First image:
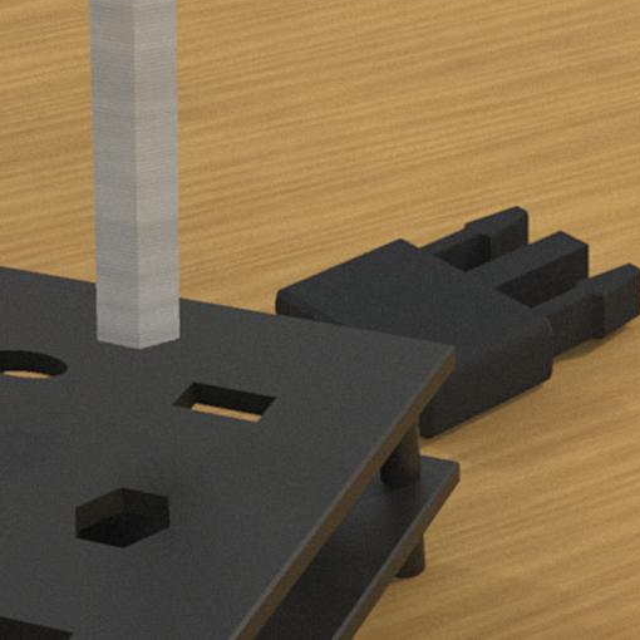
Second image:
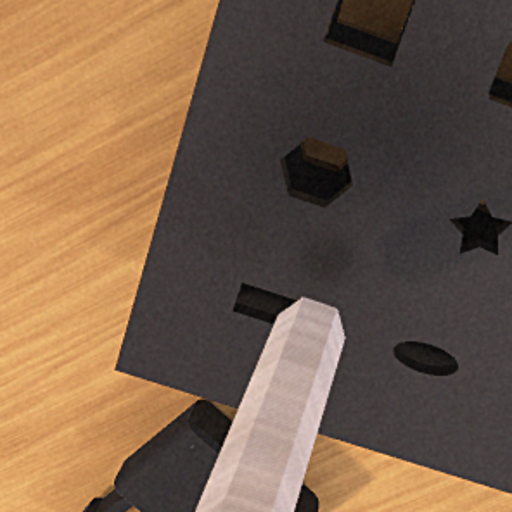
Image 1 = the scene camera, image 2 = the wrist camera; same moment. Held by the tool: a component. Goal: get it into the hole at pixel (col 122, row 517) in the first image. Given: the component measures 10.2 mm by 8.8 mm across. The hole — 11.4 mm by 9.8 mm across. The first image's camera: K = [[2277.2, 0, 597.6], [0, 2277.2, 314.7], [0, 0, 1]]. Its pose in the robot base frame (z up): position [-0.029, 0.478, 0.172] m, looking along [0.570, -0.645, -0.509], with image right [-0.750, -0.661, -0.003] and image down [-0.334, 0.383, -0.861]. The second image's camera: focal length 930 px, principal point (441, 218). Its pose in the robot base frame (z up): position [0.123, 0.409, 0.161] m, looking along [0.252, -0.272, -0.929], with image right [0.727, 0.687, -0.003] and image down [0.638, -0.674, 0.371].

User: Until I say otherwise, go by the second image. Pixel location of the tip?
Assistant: (312, 325)
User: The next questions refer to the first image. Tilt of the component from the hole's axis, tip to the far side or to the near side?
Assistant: Near side
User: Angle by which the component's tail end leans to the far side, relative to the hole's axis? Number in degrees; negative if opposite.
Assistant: 5
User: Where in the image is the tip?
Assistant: (138, 330)
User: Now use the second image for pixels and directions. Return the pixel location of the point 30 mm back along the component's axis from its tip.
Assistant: (260, 471)
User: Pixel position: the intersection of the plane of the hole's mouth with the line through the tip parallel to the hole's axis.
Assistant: (321, 290)
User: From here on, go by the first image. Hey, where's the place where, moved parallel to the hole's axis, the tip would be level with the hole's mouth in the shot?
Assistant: (148, 417)
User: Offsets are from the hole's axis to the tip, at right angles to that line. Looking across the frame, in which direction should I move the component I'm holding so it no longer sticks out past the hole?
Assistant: To the left.
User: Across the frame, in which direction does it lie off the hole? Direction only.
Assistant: right
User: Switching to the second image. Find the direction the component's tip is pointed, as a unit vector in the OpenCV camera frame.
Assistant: [0.08, -0.46, 0.88]
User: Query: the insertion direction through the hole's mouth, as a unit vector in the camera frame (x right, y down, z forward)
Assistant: [0.00, -0.37, 0.93]
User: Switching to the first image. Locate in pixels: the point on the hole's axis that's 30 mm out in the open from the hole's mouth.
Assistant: (89, 271)
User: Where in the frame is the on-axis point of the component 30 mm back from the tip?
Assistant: (133, 73)
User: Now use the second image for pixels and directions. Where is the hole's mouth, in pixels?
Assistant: (316, 172)
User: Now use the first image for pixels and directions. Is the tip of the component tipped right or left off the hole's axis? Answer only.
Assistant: Left
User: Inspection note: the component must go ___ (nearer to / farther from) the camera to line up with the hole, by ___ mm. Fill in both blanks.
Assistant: Nearer to, 19 mm
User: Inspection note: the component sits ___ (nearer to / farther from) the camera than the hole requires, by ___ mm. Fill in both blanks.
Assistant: Farther from, 19 mm
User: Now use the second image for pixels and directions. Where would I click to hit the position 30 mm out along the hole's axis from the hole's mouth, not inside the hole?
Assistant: (284, 255)
